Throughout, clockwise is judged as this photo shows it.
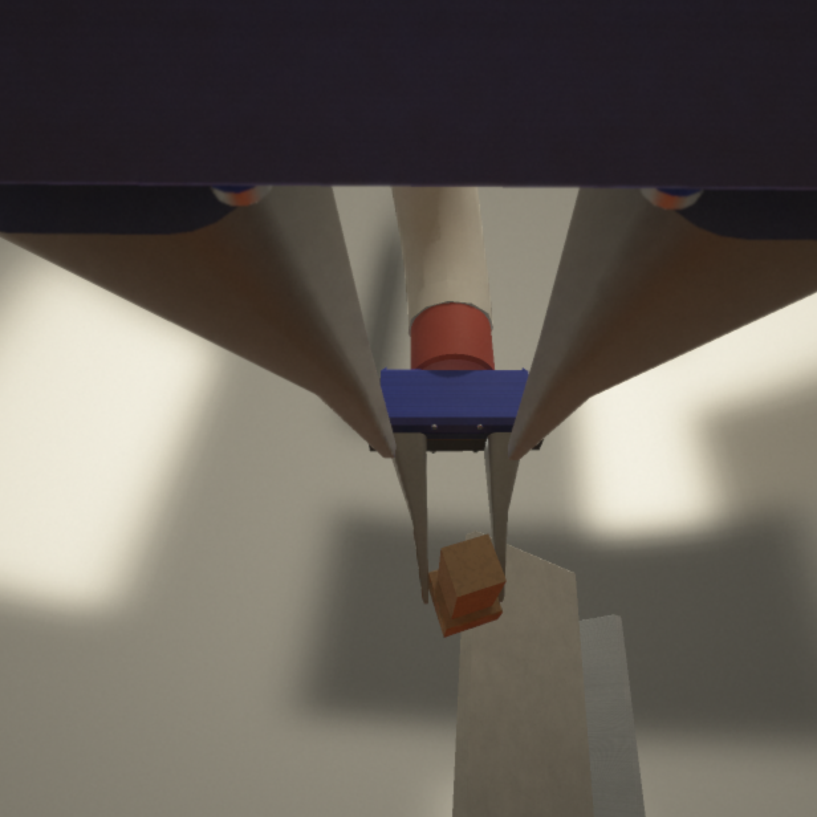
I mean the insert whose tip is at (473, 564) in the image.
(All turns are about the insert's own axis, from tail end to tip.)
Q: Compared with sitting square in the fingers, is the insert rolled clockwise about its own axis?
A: no

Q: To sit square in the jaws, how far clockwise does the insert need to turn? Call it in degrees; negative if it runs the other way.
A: 17
